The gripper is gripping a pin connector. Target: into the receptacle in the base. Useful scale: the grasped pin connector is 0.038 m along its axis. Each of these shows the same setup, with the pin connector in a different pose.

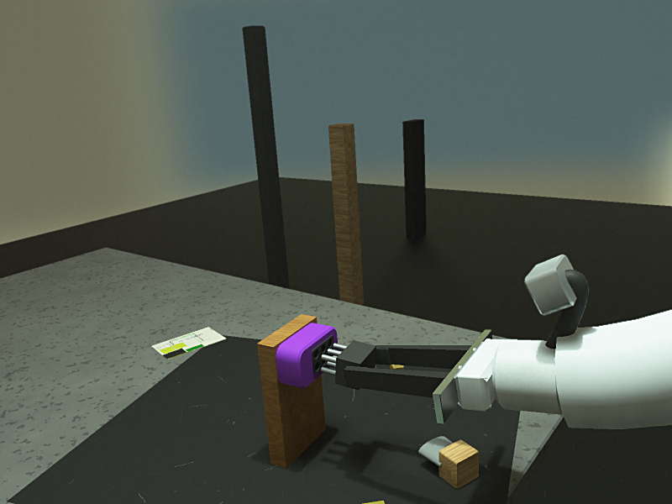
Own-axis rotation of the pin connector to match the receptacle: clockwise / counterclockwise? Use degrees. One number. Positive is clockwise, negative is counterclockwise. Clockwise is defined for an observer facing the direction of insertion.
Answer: -2
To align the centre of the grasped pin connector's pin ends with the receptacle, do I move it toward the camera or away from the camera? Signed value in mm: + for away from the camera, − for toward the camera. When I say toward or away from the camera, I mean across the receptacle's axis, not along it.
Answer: 2
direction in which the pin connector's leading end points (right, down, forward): [-0.91, -0.17, 0.39]

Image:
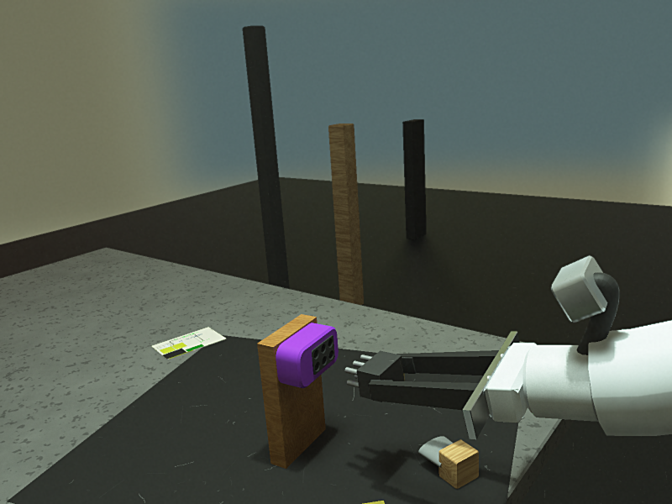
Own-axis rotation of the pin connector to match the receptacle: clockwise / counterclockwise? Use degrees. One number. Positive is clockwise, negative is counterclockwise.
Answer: 3
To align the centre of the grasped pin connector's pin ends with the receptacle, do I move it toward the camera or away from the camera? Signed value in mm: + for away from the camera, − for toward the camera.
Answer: -7
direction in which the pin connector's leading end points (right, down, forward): [-0.80, -0.08, 0.59]
